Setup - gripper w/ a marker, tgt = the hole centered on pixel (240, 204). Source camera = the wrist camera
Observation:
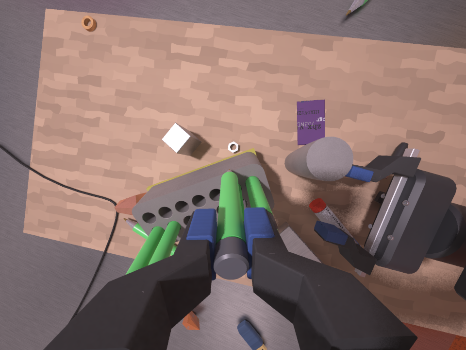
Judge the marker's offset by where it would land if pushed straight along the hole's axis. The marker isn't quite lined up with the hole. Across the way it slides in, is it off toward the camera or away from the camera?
toward
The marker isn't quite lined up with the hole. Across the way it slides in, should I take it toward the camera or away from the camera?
away
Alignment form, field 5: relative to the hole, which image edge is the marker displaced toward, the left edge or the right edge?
Left edge
